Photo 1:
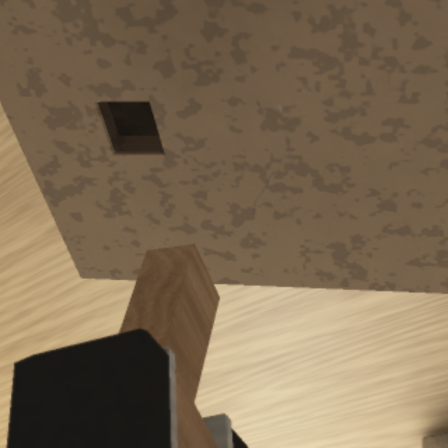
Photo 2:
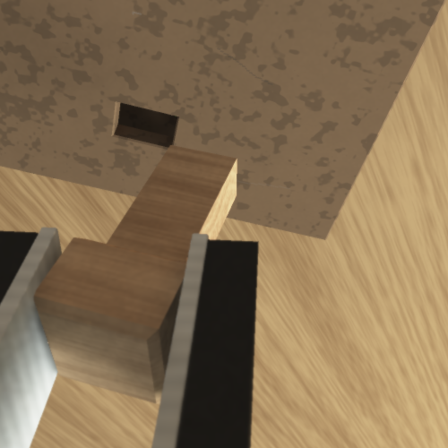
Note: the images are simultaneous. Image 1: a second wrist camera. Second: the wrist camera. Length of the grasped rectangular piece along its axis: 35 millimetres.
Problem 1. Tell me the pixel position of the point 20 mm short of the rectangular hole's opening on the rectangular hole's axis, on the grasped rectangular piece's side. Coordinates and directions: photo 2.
(118, 205)
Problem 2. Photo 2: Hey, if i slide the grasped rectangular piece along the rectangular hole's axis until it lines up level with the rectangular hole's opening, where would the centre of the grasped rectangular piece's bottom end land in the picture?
(217, 105)
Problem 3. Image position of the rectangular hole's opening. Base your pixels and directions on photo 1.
(131, 129)
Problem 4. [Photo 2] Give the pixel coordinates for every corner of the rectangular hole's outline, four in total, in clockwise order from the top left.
(117, 102), (177, 117), (171, 149), (113, 135)
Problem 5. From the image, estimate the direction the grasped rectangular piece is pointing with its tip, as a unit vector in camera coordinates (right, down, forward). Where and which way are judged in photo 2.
[0.28, -0.63, 0.72]
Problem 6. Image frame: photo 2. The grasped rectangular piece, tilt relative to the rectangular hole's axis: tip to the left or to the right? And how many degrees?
12° right
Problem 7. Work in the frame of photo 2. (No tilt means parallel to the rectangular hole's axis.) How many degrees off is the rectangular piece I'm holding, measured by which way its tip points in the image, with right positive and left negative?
12°
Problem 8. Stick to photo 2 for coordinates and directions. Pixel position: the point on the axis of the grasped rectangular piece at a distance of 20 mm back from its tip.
(151, 264)
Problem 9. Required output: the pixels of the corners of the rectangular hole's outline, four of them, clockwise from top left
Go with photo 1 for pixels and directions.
(96, 103), (149, 102), (163, 153), (114, 153)
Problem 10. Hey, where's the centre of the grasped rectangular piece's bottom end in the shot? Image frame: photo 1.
(183, 274)
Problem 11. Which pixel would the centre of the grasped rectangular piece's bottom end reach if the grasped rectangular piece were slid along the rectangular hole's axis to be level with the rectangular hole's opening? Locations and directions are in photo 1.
(201, 181)
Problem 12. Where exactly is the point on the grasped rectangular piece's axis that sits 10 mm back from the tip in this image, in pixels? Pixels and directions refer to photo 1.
(168, 326)
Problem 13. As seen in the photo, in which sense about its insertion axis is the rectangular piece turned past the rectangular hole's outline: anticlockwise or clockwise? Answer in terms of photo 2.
anticlockwise
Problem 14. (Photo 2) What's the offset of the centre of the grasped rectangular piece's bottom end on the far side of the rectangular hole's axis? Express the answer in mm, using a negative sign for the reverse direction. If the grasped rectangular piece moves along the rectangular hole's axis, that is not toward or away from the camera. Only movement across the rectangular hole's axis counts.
-9
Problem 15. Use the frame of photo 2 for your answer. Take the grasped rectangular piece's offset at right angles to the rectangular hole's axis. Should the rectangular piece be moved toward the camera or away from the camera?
away from the camera
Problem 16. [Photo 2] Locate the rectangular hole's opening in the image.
(144, 126)
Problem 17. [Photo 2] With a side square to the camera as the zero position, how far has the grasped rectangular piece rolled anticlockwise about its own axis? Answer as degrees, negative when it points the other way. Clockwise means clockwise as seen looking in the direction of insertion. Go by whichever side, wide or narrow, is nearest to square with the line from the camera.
23
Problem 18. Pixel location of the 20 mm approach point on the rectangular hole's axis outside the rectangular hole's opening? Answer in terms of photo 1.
(102, 241)
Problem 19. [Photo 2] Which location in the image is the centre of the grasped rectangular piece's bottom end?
(204, 170)
